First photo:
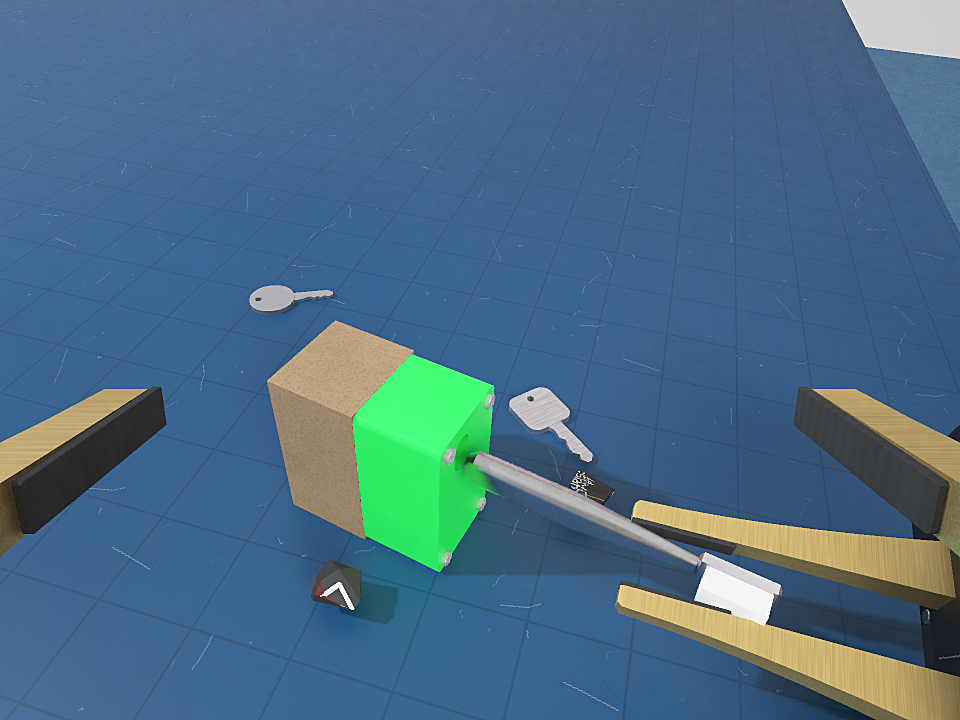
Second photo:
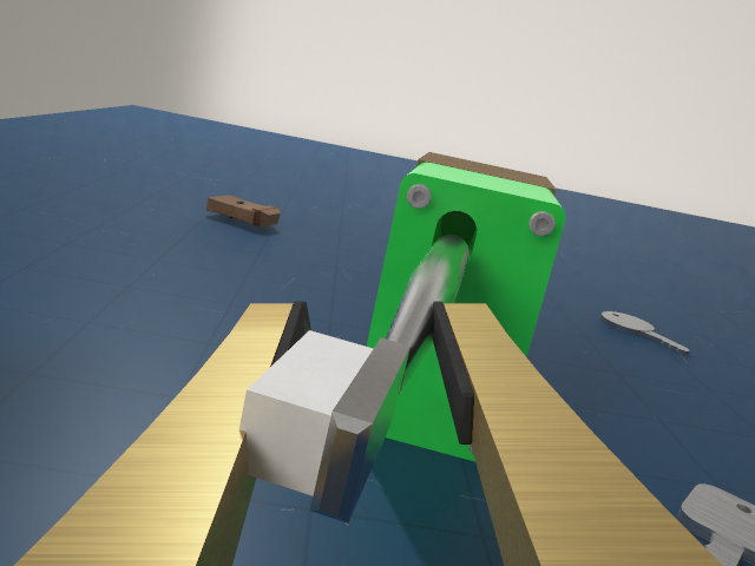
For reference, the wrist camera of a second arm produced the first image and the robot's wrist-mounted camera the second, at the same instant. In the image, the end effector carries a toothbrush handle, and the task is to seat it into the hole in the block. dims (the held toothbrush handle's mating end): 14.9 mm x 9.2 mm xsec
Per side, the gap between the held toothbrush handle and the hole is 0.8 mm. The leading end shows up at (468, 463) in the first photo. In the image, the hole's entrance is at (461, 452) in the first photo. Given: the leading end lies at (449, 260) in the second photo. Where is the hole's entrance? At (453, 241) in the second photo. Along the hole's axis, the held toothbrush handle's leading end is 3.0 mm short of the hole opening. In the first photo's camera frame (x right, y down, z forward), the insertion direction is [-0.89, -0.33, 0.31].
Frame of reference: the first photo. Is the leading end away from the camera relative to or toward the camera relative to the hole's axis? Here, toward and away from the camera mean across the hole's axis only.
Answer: Away
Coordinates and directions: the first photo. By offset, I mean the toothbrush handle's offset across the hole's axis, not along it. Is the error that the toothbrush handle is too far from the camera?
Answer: Yes
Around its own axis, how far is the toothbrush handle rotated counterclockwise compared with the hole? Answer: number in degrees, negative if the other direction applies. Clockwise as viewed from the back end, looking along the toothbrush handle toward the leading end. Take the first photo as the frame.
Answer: -1
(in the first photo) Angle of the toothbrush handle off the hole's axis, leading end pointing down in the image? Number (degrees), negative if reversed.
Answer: -1
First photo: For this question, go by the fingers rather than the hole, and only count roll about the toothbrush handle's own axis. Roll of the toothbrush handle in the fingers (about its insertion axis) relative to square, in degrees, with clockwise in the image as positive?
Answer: 13°
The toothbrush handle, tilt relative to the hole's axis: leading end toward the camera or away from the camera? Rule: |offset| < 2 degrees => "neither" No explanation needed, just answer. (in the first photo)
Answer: Away
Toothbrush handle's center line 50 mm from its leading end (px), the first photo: (591, 518)
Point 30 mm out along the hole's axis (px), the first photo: (534, 484)
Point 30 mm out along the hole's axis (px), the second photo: (445, 268)
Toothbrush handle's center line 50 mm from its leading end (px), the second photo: (424, 308)
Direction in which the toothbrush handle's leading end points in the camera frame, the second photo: [0.21, -0.20, 0.96]
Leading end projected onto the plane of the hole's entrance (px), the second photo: (449, 258)
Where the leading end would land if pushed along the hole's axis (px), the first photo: (461, 460)
